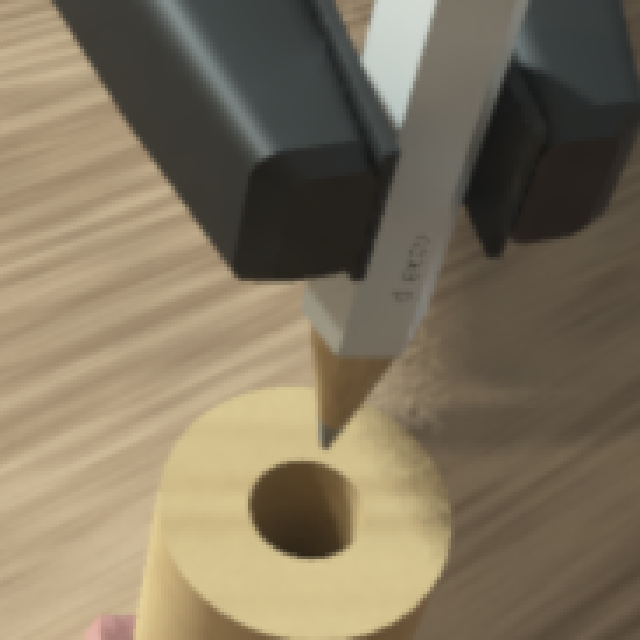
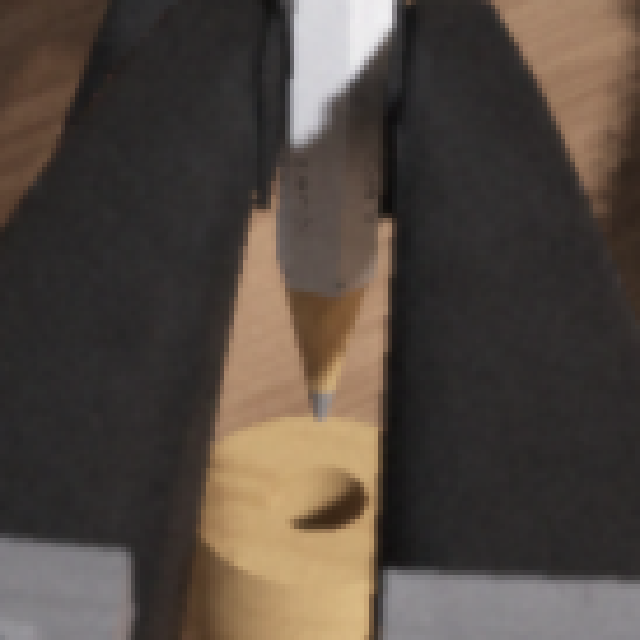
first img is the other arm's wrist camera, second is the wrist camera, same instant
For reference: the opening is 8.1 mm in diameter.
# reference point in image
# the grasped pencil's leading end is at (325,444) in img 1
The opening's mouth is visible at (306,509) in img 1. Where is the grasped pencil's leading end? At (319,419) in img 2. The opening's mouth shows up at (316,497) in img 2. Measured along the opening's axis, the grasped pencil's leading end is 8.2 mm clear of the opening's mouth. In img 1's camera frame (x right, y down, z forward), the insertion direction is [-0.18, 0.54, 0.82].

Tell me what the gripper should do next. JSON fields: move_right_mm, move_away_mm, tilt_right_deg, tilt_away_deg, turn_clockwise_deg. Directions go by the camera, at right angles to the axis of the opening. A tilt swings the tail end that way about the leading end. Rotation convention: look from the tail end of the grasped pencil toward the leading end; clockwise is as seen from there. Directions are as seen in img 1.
{"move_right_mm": 0.0, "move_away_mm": 0.0, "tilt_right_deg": 0, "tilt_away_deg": 0, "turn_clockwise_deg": 0}
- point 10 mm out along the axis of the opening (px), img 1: (329,428)
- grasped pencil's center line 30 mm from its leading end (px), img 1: (413,136)
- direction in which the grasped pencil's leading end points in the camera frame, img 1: [-0.18, 0.54, 0.82]
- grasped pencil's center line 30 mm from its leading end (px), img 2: (333,83)
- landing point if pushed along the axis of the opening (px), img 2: (316,497)
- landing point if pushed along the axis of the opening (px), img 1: (306,509)
